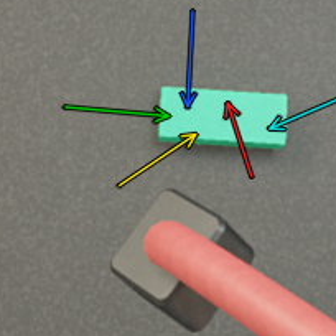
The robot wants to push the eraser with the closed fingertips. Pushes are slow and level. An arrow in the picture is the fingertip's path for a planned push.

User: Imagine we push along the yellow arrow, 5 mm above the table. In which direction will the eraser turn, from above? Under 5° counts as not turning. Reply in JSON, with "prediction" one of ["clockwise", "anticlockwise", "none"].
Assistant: {"prediction": "clockwise"}
